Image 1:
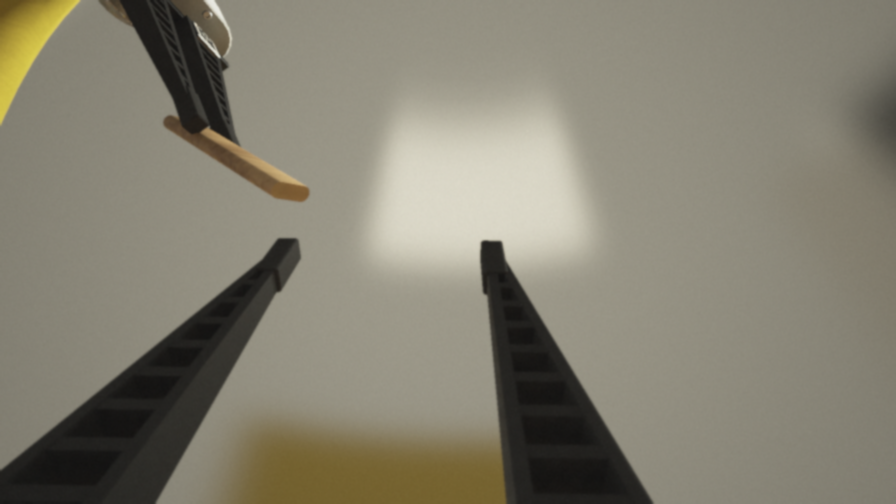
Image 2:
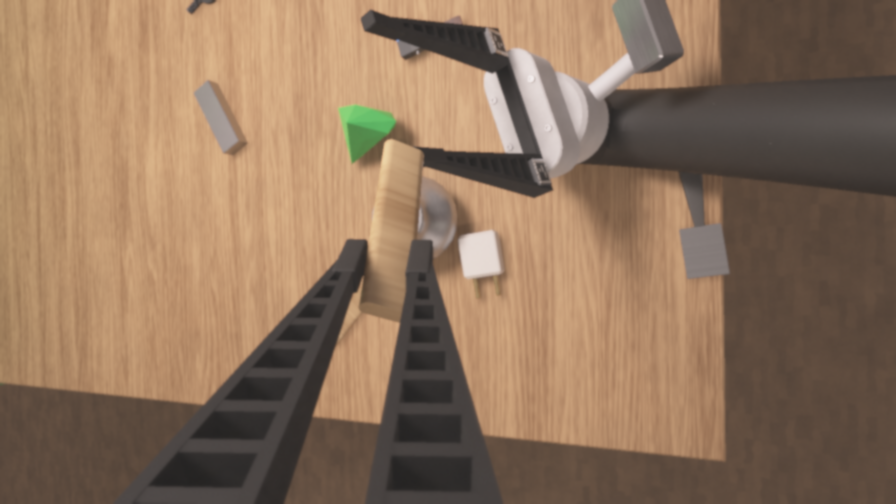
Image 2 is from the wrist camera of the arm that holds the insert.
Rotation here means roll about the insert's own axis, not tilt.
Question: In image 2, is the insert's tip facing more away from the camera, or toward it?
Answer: Away
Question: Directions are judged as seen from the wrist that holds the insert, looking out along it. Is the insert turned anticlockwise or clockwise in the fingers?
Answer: Clockwise
